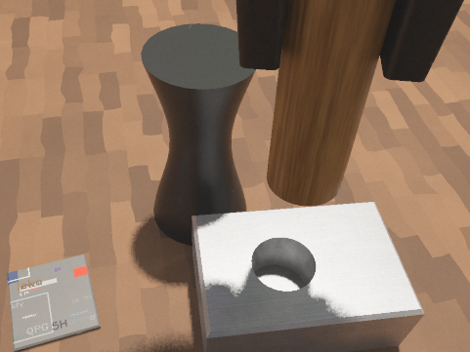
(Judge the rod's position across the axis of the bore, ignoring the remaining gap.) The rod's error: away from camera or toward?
Away from the camera.
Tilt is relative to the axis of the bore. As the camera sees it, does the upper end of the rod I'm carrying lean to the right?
No
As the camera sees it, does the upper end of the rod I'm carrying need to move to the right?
Yes
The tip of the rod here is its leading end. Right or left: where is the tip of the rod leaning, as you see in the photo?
right
